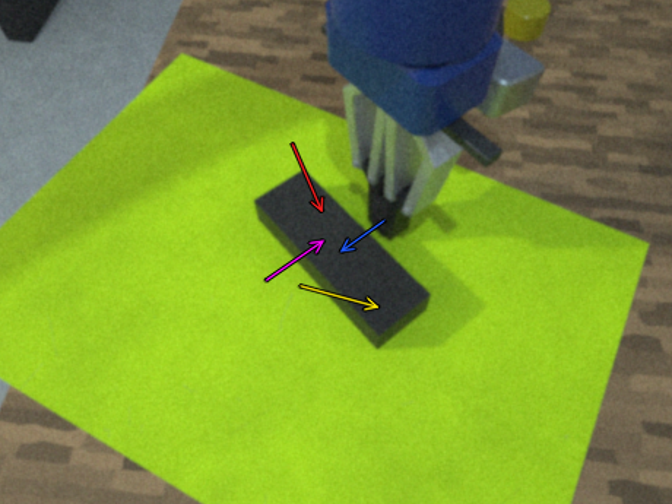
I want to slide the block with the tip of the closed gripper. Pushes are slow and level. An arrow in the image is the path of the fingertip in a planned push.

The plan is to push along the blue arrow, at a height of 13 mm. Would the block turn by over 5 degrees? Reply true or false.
false
